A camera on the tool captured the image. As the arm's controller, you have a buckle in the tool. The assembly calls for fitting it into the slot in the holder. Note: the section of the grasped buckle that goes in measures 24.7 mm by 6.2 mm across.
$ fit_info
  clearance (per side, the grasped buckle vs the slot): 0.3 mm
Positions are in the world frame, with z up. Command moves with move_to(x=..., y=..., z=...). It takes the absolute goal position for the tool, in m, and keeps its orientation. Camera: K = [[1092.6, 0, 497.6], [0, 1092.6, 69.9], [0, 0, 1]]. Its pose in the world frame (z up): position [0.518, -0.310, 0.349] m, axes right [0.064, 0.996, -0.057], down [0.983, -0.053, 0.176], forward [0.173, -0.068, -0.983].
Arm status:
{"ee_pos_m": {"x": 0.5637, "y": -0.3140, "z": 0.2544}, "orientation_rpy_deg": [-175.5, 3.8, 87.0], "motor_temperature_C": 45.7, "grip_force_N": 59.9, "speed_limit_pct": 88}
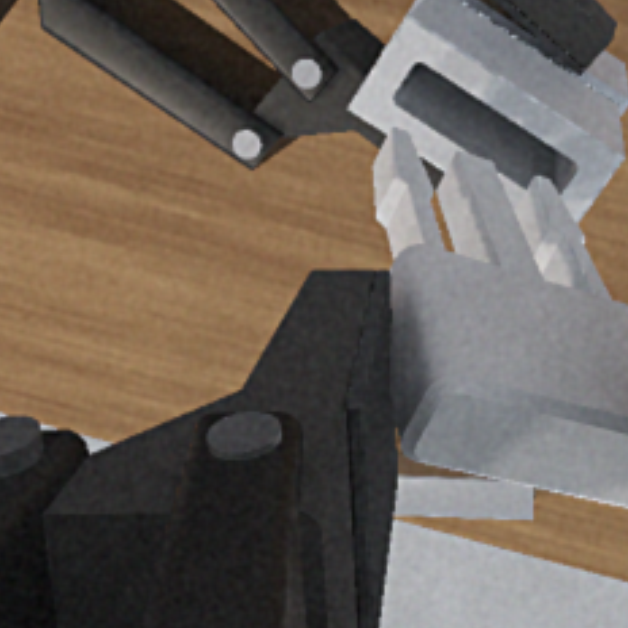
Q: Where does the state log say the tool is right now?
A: {"x": 0.5637, "y": -0.3140, "z": 0.2544}

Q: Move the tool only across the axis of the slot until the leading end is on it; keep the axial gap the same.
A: move_to(x=0.5605, y=-0.3117, z=0.2545)

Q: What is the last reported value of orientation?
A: [-175.5, 3.8, 87.0]
